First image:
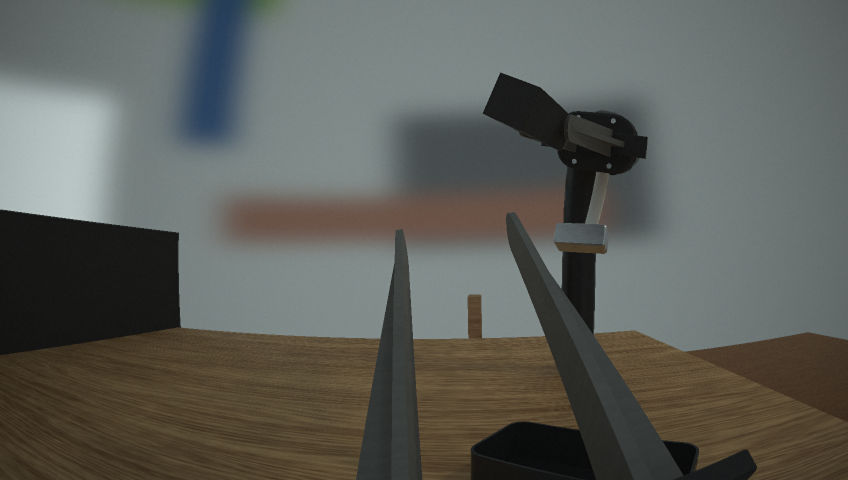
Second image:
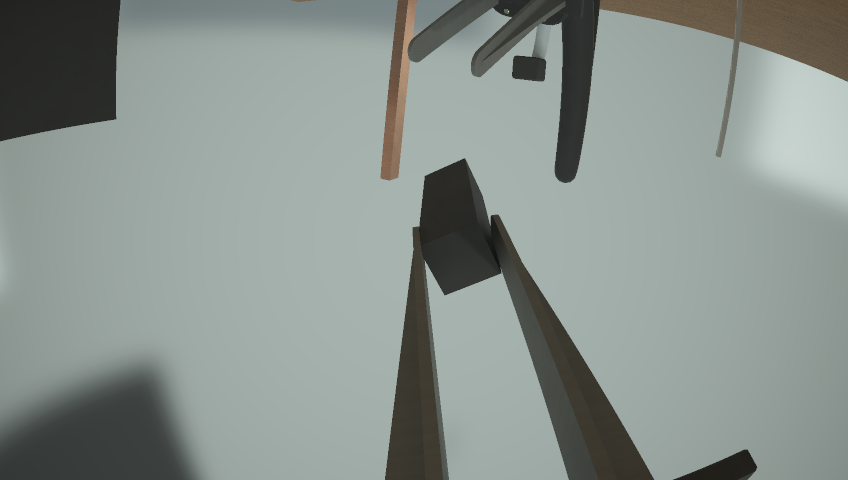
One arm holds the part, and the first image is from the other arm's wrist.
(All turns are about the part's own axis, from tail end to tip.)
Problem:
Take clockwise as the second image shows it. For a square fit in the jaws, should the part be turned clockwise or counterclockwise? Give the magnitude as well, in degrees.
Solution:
Clockwise, 18°
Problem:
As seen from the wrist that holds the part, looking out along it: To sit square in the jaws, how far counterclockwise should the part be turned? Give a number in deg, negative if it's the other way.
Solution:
-18
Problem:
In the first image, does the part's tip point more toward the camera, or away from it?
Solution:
Toward
